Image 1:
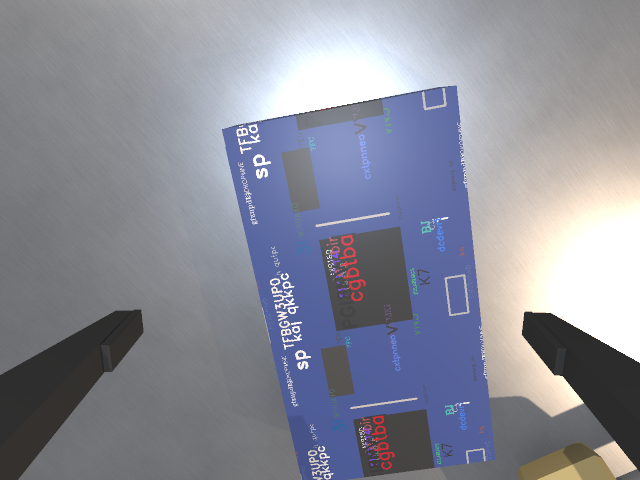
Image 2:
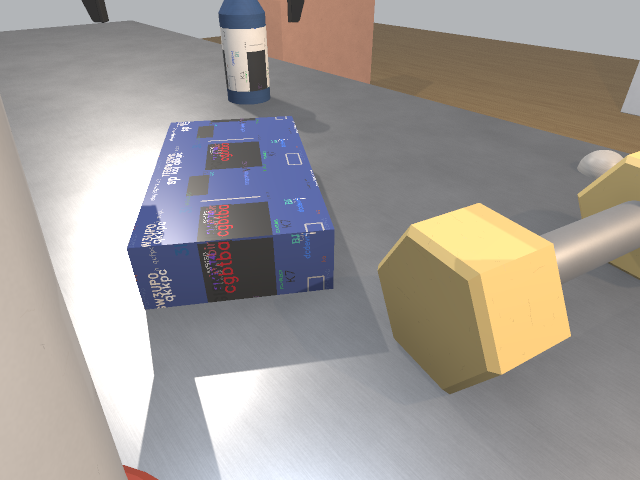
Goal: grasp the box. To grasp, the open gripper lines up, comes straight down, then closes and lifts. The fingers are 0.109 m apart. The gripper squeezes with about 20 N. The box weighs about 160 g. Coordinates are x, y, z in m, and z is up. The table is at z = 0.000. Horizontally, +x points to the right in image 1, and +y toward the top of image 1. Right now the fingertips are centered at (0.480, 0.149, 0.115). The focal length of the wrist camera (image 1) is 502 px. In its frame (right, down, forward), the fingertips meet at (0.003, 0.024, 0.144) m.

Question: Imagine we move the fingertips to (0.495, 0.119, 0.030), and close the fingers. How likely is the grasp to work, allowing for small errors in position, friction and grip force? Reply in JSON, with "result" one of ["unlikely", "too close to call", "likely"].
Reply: {"result": "likely"}

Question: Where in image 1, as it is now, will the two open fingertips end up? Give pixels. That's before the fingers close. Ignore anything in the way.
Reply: (246, 301) and (480, 302)

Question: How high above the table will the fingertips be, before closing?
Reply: 0.030 m

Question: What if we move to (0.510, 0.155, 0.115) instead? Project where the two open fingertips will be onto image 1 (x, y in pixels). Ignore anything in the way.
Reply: (244, 300) and (631, 302)

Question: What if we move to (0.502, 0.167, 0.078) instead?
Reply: (237, 226) and (550, 227)
